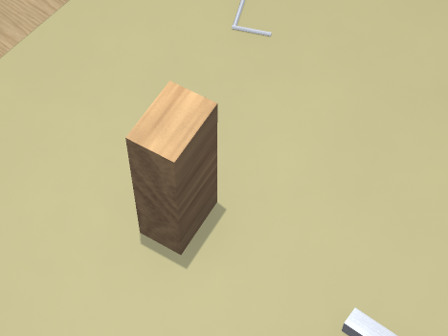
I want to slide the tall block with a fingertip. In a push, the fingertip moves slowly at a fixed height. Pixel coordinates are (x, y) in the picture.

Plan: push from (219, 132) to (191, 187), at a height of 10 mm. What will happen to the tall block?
It slides along with almost no turn.

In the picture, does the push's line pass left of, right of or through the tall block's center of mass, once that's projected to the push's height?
Through it

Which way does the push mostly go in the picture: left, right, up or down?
down
